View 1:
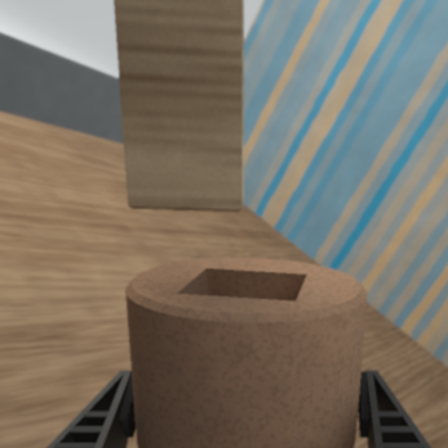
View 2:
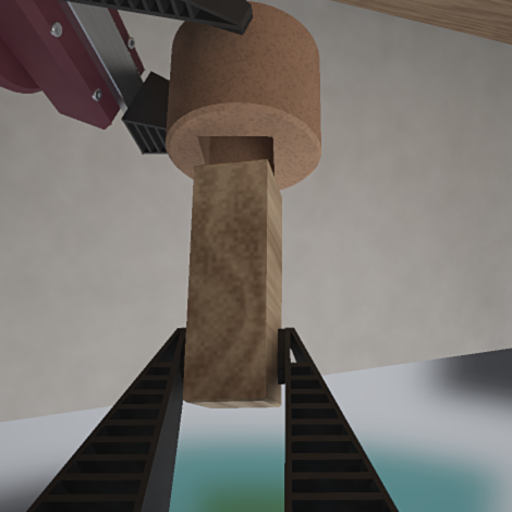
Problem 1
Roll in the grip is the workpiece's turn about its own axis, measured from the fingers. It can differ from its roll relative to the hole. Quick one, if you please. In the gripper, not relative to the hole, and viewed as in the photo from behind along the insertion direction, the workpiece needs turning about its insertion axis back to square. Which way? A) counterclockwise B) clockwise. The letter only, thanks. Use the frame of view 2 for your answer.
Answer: B
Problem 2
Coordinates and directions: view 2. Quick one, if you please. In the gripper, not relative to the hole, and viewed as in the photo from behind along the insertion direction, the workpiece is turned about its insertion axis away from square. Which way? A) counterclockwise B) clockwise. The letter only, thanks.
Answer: A
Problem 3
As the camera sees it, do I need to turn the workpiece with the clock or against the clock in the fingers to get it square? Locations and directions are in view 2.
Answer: with
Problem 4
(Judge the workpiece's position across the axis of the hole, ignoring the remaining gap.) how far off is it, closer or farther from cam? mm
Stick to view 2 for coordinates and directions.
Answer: closer, 13.9 mm
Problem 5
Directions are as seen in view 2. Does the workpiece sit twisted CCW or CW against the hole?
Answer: It sits twisted 10° CCW.
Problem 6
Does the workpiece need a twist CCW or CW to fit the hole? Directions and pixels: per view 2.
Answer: It needs a 10° twist CW.
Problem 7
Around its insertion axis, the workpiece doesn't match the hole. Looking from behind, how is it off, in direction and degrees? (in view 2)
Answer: Counter-clockwise by 10°
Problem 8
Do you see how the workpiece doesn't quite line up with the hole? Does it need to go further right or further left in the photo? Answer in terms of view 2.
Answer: It needs to go further left.
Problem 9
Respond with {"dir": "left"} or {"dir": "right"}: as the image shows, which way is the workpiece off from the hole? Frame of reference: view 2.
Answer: {"dir": "right"}
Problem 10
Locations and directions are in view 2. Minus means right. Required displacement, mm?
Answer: 0.8 mm
